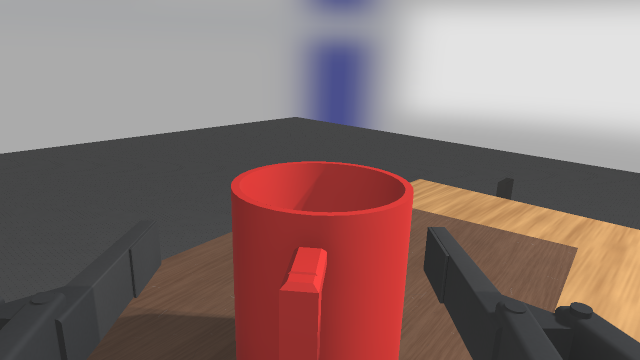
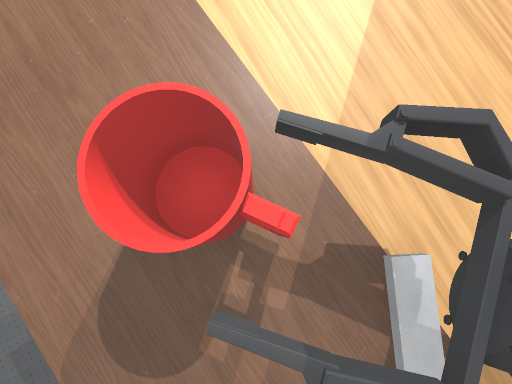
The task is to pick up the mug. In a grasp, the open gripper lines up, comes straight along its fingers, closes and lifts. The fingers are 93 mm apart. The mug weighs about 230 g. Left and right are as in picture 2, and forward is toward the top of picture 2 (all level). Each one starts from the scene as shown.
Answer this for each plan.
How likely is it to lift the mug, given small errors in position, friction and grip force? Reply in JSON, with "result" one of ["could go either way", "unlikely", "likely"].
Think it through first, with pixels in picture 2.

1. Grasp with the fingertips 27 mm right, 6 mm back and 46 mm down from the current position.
Open fingertips: (268, 302) and (313, 160)
Their height above the table: 41 mm
Way in: clear.
Between the pads: nothing. They close 2 mm short of it.
Answer: {"result": "unlikely"}

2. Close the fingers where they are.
Open fingertips: (213, 314) and (275, 127)
Their height above the table: 87 mm
Way in: clear.
The fingers overlap it by 25 mm from their tips.
Width at the pads: 15 mm
Once gripped, the pads press on it head-on.
Weight: about 230 g
Center of mass: (199, 187)
The pads can hold that.
Answer: {"result": "likely"}
